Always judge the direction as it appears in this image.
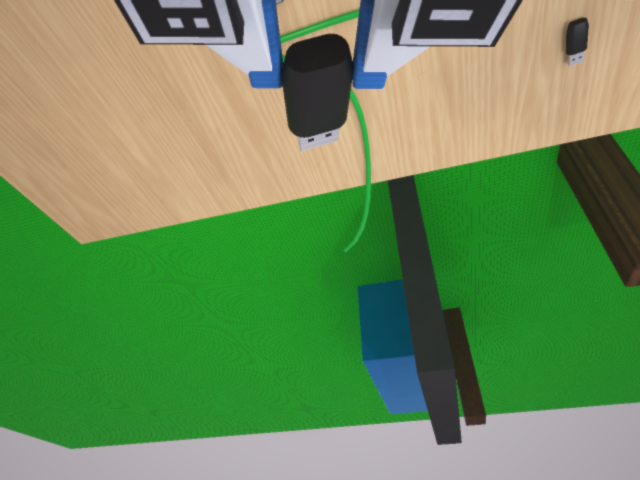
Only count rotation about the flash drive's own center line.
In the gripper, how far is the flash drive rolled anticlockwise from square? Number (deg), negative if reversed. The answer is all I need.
17.7
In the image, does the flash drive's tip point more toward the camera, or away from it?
away
